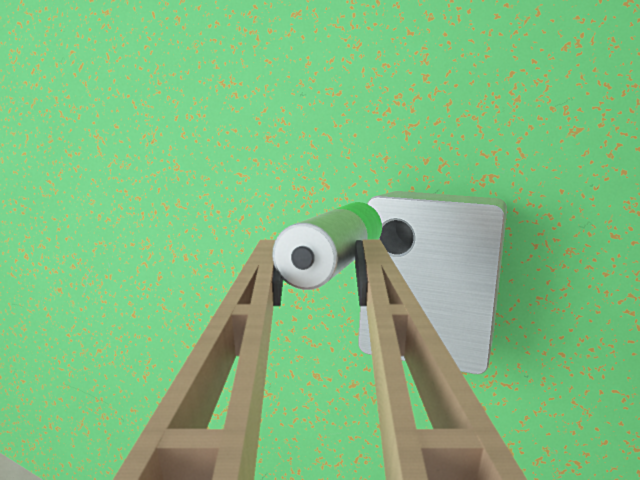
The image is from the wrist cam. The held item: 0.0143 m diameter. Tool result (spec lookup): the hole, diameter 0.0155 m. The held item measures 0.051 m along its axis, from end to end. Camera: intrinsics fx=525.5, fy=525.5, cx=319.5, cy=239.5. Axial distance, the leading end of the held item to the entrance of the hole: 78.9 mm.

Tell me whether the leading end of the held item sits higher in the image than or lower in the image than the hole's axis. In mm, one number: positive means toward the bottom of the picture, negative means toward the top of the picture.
-15.2
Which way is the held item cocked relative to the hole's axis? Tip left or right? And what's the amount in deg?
left, 4°
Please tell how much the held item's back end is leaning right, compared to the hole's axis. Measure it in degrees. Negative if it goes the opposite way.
4
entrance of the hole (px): [395, 237]
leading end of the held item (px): [358, 225]
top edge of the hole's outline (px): [396, 220]
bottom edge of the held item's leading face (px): [358, 249]
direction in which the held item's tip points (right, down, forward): [0.30, -0.16, 0.94]
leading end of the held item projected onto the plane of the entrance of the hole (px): [410, 204]
